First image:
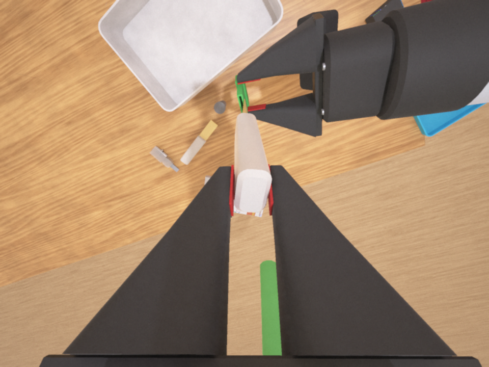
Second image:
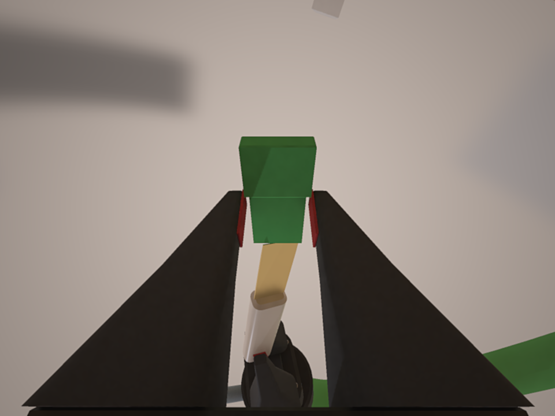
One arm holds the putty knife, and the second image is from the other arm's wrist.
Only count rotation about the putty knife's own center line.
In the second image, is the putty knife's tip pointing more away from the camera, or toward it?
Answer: toward

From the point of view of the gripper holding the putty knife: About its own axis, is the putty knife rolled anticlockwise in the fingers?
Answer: no
